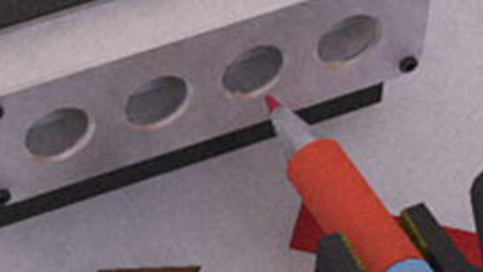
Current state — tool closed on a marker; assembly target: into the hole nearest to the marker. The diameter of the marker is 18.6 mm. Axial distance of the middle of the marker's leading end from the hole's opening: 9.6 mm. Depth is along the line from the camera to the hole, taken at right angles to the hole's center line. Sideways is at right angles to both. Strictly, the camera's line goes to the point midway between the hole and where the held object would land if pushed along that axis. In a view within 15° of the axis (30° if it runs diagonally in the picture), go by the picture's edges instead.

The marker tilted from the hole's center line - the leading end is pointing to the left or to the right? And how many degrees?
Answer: left, 4°
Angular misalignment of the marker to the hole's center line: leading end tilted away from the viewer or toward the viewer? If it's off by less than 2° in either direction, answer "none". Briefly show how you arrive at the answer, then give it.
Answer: Leading end at [267, 97]
50 mm back along its center line: [344, 204]
If it were straight, that would be at [338, 215]
The difference has a component of 5.8 px toward the viewer
At about 1.82 px/mm, that's 5.8 / 1.82 = 3.2 mm
Its tail end leans asin(3.2 / 50) = 4° that way, so its leading end points away from the viewer
Answer: away
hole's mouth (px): [254, 72]
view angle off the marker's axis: 51°
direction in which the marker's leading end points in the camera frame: [-0.43, -0.65, 0.62]
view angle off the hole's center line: 54°
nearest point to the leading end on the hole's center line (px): [267, 94]
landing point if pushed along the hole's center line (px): [254, 75]
